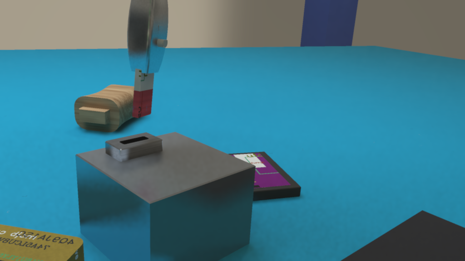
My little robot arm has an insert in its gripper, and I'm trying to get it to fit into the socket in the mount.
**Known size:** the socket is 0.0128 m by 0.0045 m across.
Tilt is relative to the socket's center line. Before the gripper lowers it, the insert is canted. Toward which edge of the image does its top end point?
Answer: Right
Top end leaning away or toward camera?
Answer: away
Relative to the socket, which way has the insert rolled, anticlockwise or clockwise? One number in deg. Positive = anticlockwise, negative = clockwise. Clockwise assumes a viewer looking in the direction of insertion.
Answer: +26.9
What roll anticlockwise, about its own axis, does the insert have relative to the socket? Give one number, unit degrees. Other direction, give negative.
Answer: +26.9
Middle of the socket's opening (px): (134, 140)
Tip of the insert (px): (141, 115)
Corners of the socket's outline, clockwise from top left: (118, 141), (143, 136), (149, 138), (124, 144)
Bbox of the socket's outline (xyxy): [118, 136, 149, 144]
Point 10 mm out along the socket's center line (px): (133, 118)
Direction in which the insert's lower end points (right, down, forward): [-0.12, 0.96, 0.23]
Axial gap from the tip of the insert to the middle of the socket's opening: 11.4 mm
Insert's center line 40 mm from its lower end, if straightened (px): (140, 19)
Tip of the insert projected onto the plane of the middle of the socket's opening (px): (142, 140)
